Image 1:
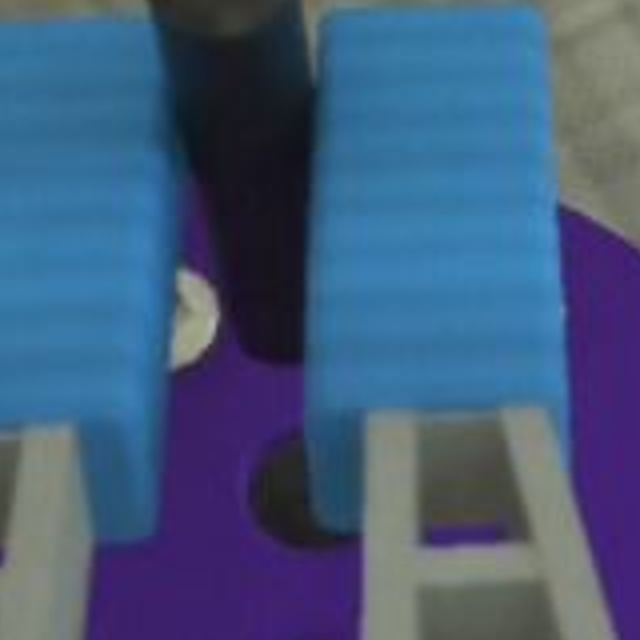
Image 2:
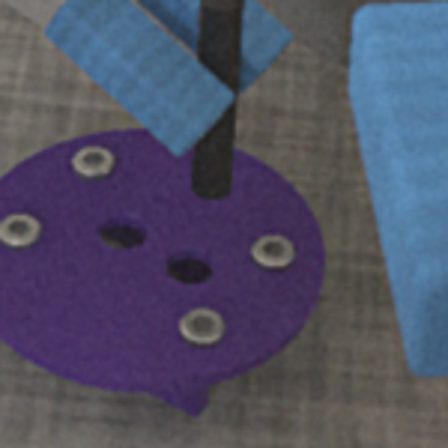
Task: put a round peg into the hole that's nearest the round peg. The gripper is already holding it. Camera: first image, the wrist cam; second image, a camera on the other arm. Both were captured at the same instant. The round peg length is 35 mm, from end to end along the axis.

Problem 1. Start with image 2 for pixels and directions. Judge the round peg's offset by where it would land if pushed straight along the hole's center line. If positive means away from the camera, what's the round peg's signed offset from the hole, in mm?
-1.5 mm

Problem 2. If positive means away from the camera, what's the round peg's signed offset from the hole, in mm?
-1.5 mm

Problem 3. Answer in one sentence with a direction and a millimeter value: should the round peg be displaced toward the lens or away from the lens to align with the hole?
It should be displaced 1.5 mm away from the lens.

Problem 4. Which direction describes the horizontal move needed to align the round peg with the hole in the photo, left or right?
Left
